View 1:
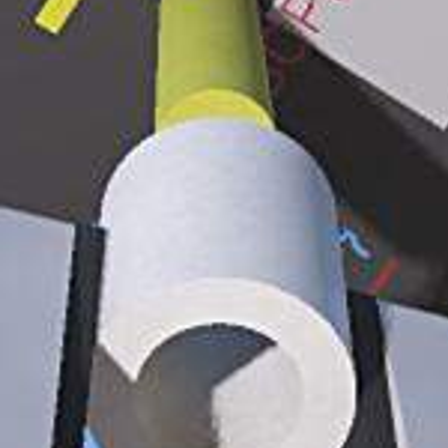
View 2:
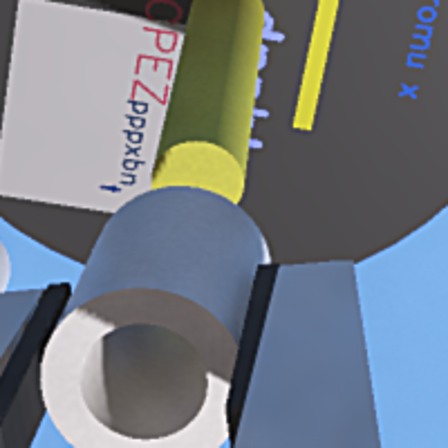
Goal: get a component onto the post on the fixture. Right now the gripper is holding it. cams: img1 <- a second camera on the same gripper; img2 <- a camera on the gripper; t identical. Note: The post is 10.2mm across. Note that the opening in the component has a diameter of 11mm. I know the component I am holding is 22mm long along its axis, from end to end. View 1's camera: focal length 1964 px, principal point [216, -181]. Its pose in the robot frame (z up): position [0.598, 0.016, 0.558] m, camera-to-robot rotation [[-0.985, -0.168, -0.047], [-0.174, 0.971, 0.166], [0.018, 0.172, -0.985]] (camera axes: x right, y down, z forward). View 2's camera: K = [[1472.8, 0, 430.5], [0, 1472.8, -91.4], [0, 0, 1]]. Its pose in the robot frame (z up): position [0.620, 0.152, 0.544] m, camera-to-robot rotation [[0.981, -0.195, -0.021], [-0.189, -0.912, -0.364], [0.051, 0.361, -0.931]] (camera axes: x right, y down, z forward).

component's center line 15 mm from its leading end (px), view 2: [157, 341]
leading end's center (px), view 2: [182, 266]
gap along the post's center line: 16 mm
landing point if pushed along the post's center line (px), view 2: [198, 181]
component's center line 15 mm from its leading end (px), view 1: [219, 335]
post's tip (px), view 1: [216, 148]

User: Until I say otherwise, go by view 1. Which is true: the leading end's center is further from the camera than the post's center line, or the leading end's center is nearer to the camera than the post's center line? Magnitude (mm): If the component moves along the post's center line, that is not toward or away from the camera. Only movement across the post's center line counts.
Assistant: 0 mm
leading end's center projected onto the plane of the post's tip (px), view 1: [215, 149]
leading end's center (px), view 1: [218, 221]
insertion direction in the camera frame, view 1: [-0.02, -0.17, 0.98]
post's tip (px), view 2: [197, 182]
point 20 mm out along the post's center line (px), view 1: [221, 241]
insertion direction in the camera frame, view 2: [-0.05, -0.36, 0.93]

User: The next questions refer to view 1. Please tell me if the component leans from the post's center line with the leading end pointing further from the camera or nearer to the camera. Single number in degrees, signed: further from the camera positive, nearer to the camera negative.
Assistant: -9
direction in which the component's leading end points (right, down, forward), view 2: [-0.01, -0.22, 0.98]

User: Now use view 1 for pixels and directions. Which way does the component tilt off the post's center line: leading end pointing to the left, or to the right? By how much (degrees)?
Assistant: 1° right
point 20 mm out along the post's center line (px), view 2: [177, 291]
